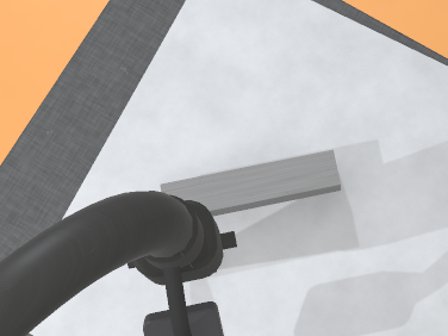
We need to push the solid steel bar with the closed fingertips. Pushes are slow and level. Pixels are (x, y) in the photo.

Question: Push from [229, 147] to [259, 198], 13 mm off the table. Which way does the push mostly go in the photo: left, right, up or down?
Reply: down

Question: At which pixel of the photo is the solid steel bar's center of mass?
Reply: [251, 187]

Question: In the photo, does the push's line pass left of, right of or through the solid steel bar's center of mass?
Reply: Through it

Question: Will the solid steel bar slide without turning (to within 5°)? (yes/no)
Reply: yes
